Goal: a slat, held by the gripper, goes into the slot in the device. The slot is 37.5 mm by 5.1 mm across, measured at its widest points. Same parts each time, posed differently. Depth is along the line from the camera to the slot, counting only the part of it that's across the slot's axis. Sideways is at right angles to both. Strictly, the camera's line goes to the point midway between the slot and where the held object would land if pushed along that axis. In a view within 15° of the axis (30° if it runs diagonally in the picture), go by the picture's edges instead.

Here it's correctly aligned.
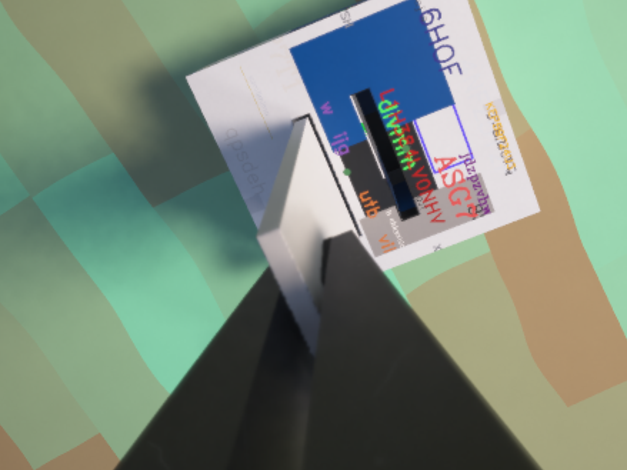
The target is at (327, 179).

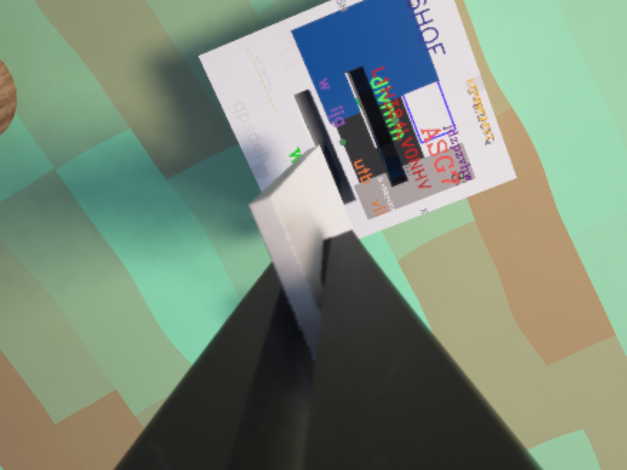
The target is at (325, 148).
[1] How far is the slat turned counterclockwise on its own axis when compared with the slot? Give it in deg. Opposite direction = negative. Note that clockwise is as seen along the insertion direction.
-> 0
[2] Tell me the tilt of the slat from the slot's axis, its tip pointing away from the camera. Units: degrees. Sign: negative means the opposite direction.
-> +8
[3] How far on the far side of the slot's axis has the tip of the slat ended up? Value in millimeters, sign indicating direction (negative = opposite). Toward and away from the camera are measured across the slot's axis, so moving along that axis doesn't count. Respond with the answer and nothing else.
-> +11
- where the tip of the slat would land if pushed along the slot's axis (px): (338, 184)

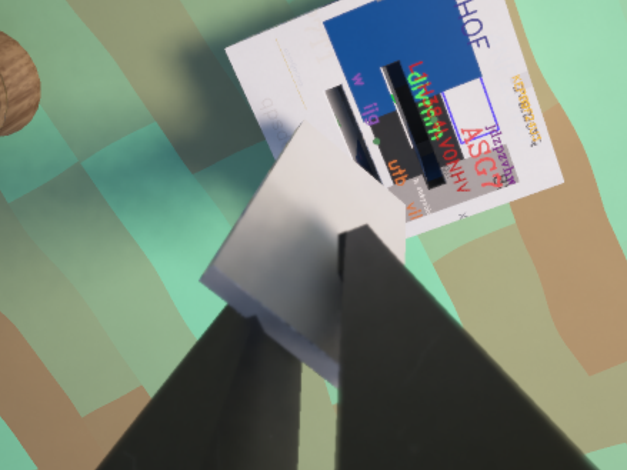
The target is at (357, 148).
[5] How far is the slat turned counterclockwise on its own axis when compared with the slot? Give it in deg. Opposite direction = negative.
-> +27
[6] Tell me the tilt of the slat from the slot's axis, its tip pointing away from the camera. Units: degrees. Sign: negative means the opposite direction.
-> -2
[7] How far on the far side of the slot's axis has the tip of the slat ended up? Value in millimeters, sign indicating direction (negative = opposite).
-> +2
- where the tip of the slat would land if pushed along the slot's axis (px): (352, 156)

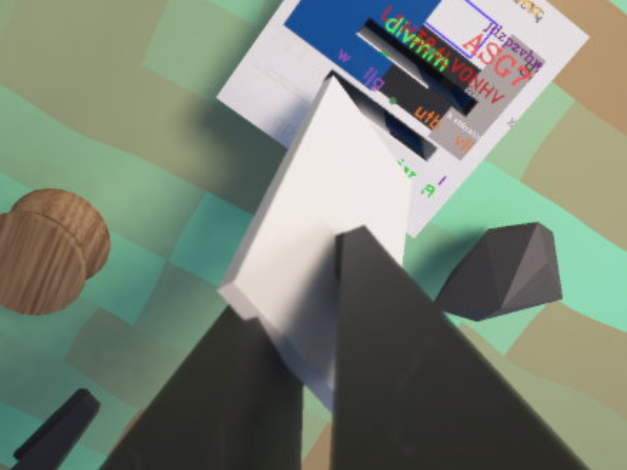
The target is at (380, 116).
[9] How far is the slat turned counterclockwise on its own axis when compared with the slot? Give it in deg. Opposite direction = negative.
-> -18
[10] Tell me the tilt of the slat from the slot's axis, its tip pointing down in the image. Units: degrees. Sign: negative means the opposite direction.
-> -10
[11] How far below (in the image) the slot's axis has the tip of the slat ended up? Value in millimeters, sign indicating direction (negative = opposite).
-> +1
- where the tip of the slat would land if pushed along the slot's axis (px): (368, 121)

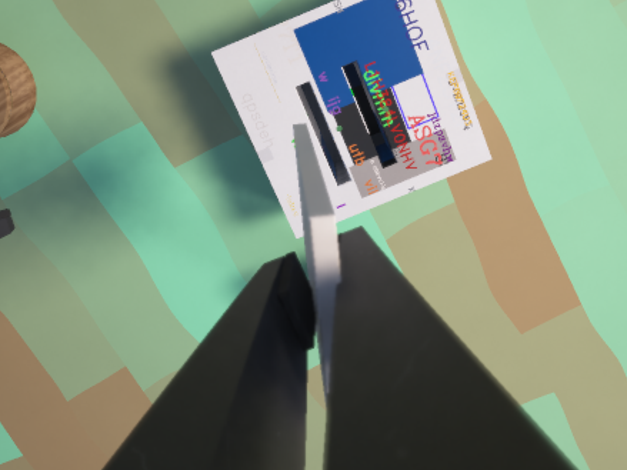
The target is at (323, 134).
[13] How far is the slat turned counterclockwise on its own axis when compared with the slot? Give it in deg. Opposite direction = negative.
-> -18
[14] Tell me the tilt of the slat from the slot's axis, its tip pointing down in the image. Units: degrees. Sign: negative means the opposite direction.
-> +1
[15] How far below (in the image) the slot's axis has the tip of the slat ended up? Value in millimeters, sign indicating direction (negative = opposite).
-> +6
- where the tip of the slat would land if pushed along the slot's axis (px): (306, 151)

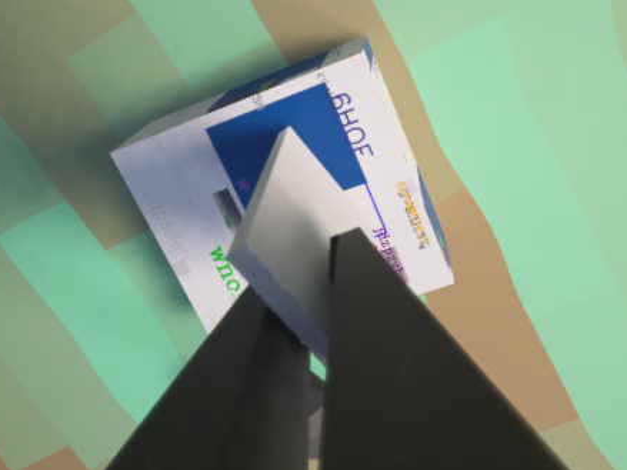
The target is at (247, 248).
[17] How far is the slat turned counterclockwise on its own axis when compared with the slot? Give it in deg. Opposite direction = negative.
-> +16
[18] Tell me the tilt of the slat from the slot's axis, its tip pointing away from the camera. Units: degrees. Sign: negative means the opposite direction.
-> +5
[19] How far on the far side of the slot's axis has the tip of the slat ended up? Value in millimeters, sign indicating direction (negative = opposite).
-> -28
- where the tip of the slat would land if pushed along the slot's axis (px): (326, 179)

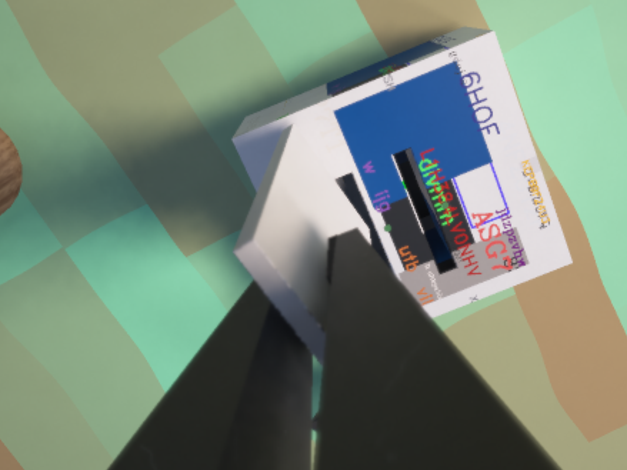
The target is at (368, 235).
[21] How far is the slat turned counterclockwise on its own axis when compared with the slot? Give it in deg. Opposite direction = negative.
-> +12
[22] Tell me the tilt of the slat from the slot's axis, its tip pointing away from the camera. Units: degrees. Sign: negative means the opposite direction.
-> 0
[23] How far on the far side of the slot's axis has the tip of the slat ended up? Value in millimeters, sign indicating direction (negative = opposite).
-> -18
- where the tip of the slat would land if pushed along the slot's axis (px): (326, 180)

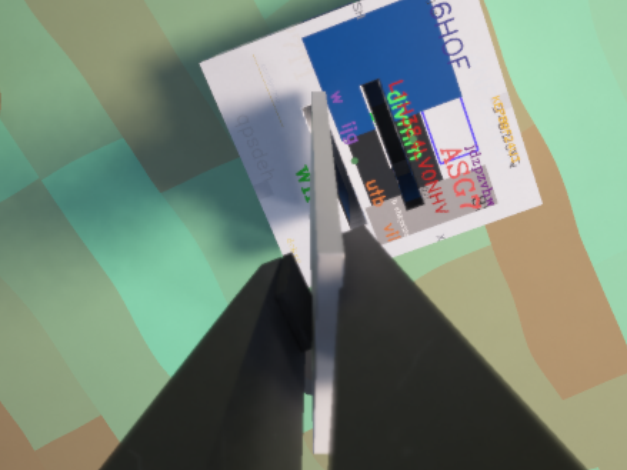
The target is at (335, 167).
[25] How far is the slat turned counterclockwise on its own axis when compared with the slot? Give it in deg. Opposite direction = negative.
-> -23
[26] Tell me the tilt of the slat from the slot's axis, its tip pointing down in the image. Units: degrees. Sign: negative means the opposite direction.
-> -7
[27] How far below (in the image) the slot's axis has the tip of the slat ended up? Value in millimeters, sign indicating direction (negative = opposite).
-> -5
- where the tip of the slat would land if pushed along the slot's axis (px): (317, 151)
